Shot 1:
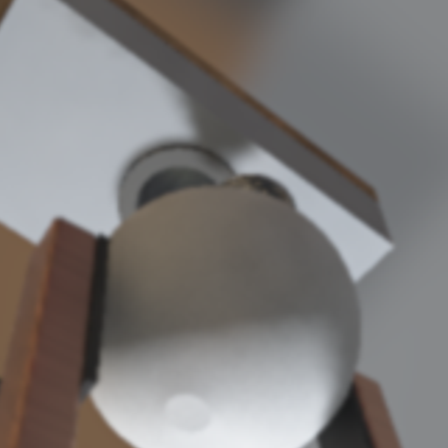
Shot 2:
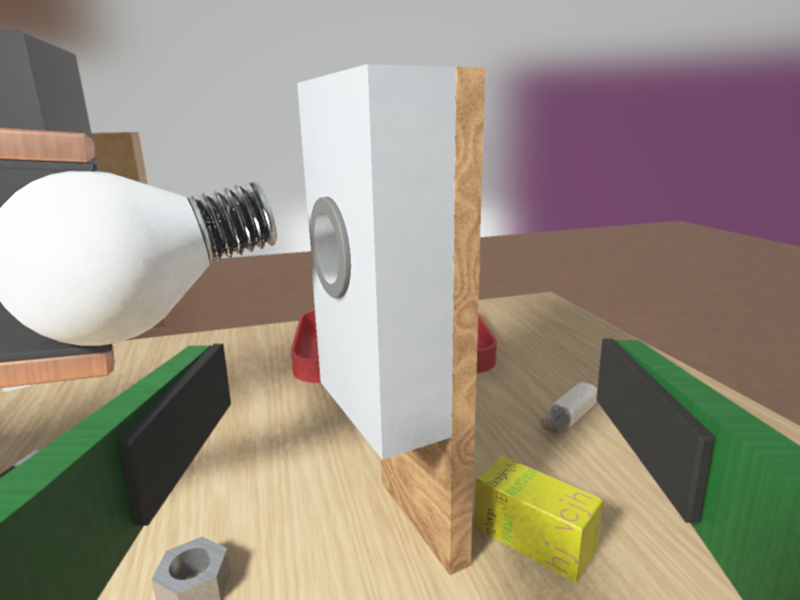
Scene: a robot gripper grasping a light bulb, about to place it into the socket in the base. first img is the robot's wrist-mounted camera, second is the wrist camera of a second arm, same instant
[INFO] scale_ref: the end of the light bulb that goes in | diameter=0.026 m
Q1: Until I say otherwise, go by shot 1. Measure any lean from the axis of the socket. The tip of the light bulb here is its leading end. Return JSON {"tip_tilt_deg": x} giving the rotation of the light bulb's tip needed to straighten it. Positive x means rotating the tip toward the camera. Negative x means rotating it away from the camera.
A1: {"tip_tilt_deg": 4.2}
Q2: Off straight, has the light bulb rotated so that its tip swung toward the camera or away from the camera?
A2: Away from the camera
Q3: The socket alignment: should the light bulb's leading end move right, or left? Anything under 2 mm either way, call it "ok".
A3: left
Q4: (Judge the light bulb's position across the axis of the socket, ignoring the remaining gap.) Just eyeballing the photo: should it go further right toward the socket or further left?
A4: It should go further left.
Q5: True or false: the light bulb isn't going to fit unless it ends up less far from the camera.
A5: False
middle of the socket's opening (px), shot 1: [180, 207]
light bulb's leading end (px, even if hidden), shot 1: [252, 215]
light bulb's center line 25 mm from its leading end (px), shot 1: [239, 255]
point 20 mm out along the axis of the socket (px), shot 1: [176, 240]
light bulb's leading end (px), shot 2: [265, 213]
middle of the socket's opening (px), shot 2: [325, 248]
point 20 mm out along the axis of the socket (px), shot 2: [273, 255]
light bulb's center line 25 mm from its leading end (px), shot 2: [199, 231]
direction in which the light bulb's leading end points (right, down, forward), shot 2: [0.86, -0.33, 0.39]
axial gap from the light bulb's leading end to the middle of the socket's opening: 17 mm
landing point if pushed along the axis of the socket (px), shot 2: [308, 209]
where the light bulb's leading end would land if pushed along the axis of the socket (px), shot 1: [251, 187]
